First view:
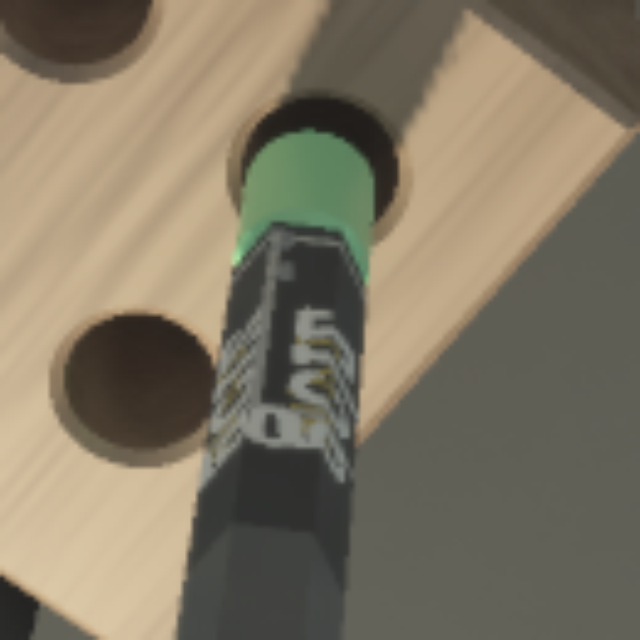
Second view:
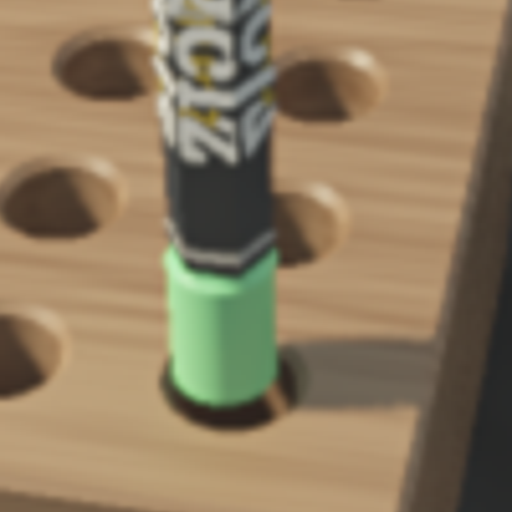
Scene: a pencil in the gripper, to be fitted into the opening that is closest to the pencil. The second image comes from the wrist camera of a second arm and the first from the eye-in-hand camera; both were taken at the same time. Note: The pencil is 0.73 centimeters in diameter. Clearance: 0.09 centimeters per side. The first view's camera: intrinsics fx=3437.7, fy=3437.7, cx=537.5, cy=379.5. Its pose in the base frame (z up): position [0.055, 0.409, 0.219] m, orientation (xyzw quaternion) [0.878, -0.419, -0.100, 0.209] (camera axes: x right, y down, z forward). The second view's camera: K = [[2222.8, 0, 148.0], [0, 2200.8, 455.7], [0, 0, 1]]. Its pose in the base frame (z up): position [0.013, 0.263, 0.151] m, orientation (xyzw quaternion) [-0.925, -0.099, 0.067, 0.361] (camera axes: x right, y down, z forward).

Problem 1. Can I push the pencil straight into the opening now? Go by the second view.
Yes. It's lined up and straight, so slide it straight in.
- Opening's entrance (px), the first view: [319, 175]
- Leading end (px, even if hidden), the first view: [311, 183]
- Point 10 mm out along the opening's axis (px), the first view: [308, 249]
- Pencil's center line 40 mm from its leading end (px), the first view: [270, 536]
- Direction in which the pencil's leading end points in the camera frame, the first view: [-0.01, -0.46, 0.89]
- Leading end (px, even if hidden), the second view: [225, 375]
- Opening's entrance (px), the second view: [234, 380]
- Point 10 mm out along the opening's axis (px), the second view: [230, 275]
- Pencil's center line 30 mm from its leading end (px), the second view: [213, 31]
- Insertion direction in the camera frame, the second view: [0.05, 0.68, 0.73]
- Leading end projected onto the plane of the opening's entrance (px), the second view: [226, 377]
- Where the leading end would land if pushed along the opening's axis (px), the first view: [311, 182]
